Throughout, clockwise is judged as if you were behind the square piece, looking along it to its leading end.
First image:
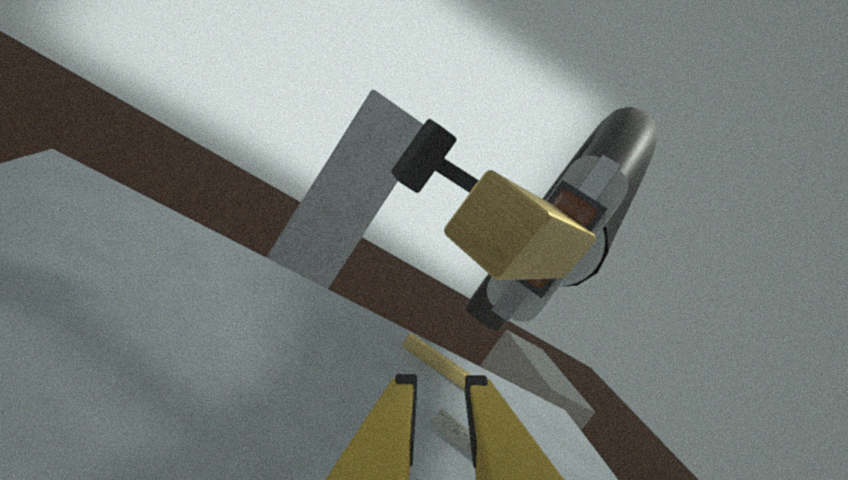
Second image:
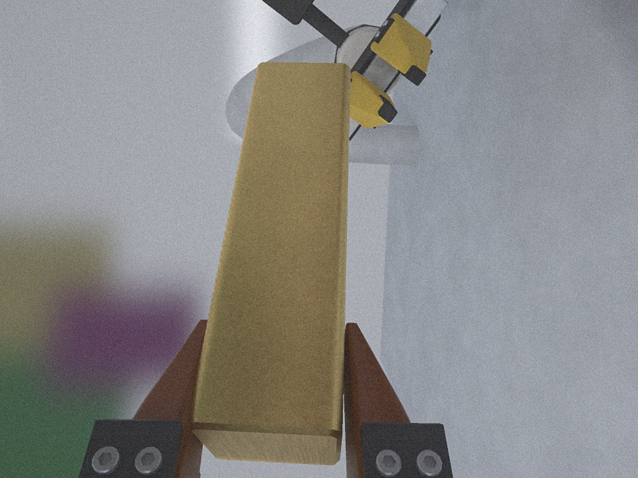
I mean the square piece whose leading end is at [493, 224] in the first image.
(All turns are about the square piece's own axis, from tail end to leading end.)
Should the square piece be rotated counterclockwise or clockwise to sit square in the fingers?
clockwise
